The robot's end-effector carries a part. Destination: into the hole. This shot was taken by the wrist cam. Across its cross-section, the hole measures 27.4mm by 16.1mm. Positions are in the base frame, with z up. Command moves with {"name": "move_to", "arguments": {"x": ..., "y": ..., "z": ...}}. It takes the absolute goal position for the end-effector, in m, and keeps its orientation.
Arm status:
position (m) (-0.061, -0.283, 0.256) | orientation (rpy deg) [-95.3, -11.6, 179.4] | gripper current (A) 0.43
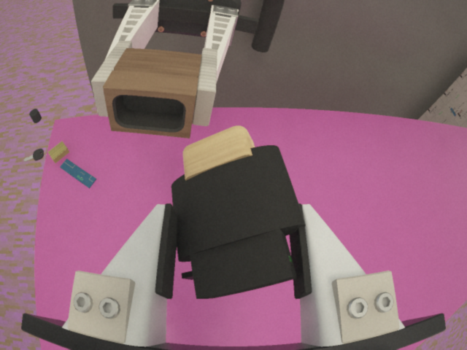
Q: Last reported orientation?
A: [-95.3, -11.6, 179.4]
